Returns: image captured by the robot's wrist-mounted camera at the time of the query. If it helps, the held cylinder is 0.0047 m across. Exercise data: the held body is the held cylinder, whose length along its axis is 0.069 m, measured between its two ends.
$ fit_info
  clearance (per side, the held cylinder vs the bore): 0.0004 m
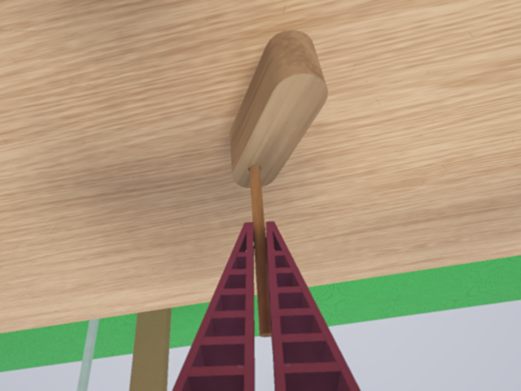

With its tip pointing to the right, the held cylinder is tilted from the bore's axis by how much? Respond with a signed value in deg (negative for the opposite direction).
+1
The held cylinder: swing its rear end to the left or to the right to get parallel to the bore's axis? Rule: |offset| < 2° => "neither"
neither
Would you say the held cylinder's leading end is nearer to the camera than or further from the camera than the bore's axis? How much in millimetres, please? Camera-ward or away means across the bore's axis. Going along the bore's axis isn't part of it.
0.9 mm nearer
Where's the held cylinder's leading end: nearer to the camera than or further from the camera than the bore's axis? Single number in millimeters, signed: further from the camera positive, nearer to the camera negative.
-0.9
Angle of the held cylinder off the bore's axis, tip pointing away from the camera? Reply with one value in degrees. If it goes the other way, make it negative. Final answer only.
+2
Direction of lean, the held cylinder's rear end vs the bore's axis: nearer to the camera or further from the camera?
Nearer
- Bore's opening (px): x=254, y=168
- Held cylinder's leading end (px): x=254, y=168
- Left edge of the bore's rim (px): x=248, y=169
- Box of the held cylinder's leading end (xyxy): [249, 164, 260, 171]
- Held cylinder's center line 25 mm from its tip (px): x=258, y=216
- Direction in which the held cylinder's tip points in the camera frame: [-0.06, -0.80, 0.59]
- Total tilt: 3°
